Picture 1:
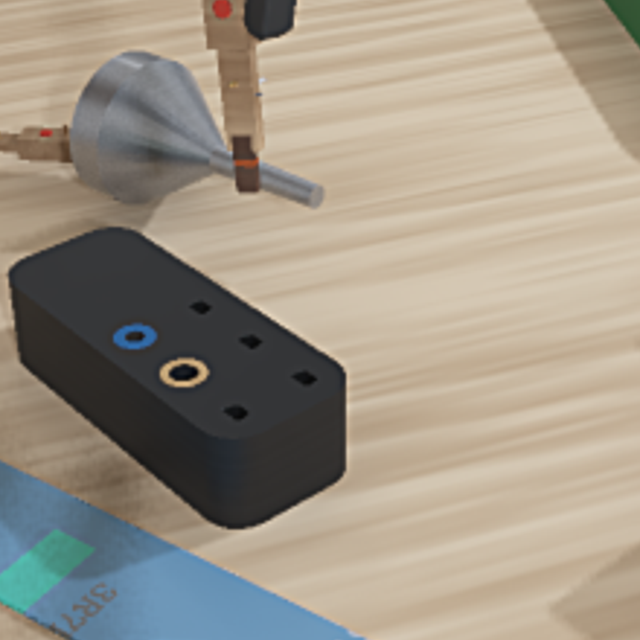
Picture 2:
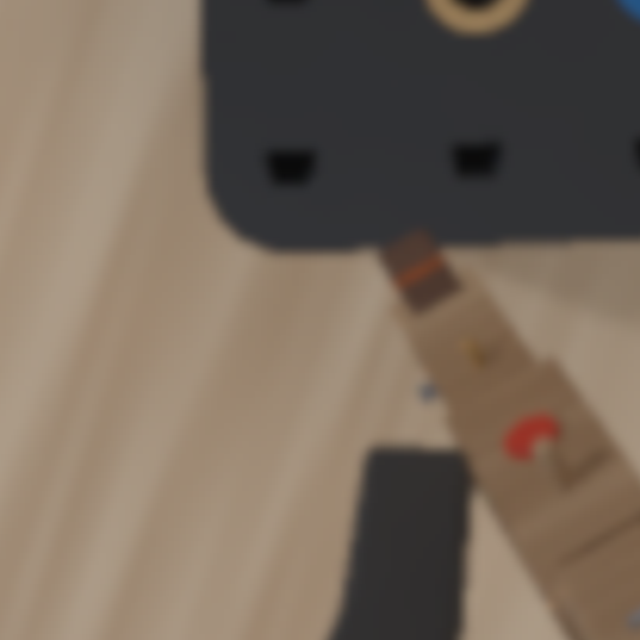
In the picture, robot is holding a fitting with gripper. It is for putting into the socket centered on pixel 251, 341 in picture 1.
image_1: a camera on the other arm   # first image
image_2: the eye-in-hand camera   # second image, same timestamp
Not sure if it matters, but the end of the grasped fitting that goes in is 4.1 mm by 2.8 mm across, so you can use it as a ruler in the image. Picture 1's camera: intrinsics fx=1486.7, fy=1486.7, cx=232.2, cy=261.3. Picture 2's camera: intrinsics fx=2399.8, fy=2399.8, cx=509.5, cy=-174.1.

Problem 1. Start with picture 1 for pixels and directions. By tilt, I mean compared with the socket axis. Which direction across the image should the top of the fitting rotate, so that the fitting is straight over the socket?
Right
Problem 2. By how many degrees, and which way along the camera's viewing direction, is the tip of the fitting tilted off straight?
10° toward the camera
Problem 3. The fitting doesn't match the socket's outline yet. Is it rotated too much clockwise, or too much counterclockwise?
It's rotated too much counterclockwise.
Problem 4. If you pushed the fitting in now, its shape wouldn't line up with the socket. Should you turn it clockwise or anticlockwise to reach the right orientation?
Turn it clockwise.
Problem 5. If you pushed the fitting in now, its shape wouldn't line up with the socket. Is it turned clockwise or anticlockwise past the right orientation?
It's turned anticlockwise past it.
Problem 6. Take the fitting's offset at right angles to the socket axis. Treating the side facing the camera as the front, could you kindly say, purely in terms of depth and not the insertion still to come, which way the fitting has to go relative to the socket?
Toward the back
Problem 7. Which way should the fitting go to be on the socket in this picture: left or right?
left
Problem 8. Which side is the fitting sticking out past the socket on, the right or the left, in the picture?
right
